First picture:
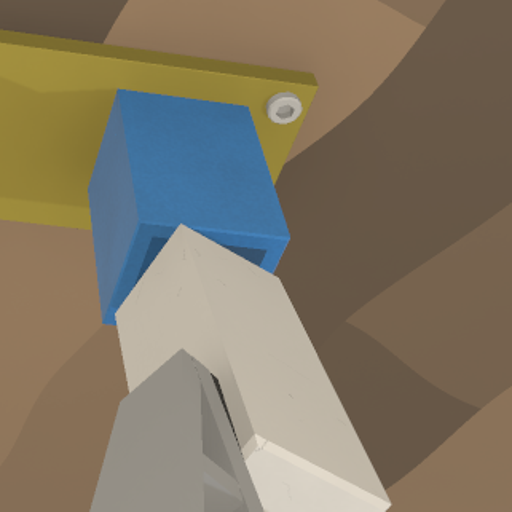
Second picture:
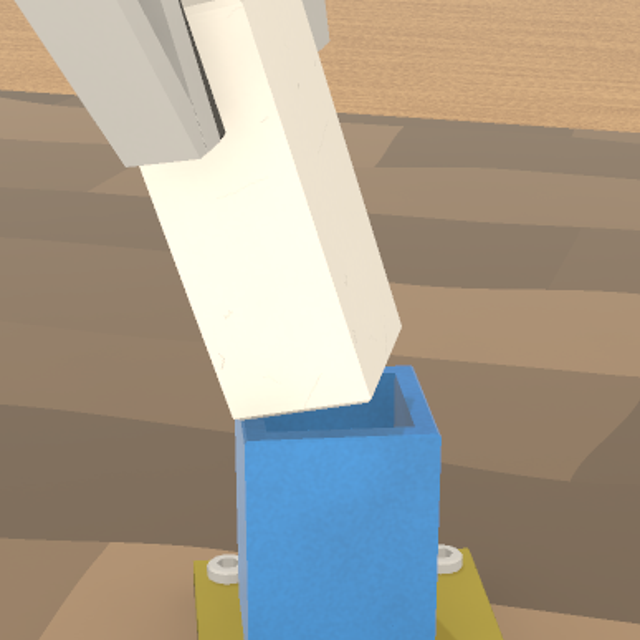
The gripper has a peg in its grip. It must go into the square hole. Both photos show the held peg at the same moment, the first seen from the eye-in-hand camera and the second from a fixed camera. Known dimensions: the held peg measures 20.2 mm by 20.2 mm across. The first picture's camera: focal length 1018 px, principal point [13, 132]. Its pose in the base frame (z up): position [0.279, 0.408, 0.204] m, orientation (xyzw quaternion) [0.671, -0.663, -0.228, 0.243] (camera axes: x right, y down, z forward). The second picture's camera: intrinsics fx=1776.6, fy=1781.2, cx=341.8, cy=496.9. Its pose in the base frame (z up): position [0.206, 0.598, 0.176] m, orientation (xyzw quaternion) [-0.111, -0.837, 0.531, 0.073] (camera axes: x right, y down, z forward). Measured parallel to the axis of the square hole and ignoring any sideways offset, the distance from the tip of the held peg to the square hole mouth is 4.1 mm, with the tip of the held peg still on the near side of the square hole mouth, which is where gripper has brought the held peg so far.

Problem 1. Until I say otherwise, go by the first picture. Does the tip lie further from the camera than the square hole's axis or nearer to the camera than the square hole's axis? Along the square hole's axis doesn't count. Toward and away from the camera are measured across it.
nearer
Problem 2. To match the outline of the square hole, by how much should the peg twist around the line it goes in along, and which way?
Anticlockwise, 21°.
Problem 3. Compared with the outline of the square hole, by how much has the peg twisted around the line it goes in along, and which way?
Clockwise, 21°.
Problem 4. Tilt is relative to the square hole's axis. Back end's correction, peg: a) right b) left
b
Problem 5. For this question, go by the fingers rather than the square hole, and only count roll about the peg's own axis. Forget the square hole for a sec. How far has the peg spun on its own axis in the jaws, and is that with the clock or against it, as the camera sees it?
12 degrees against the clock
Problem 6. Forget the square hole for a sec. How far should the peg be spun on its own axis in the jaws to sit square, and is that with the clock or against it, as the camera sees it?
12 degrees with the clock
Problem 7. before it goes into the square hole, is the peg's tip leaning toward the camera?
no
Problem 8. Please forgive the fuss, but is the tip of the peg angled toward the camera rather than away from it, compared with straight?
No
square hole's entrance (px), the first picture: [193, 283]
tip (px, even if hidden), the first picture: [195, 293]
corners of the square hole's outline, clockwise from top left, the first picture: [152, 236], [267, 249], [231, 327], [123, 315]
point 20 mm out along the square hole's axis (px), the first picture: [212, 376]
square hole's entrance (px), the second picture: [333, 401]
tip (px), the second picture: [320, 377]
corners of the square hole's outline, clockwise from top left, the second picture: [256, 377], [394, 372], [415, 426], [266, 432]
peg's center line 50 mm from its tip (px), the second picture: [205, 36]
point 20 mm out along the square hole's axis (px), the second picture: [333, 265]
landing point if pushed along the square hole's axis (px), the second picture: [320, 403]
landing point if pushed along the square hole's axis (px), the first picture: [191, 276]
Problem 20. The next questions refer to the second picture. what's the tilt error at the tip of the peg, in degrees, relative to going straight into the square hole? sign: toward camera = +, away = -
-6°
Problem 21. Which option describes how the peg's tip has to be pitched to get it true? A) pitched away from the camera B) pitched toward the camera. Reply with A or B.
B
